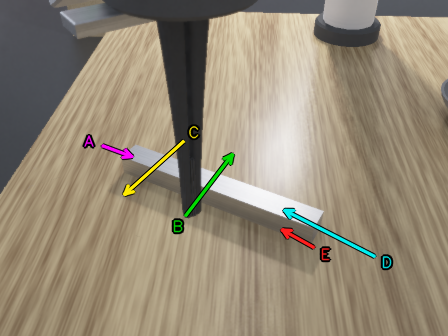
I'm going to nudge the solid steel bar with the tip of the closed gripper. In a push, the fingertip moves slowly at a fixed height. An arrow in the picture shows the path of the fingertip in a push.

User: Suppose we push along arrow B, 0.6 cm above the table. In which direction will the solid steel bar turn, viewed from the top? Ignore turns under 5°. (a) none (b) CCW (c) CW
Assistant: c
